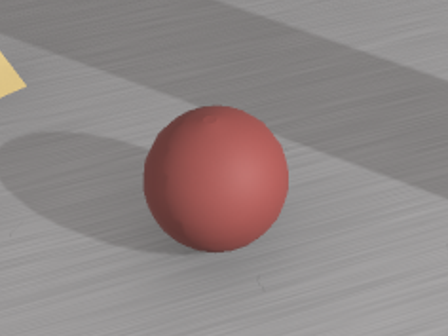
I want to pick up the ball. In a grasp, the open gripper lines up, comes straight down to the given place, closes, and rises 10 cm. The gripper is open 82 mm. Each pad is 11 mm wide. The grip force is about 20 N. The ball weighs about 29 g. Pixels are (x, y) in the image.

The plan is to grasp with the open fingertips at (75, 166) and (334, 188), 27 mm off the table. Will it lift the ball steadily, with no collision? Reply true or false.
true
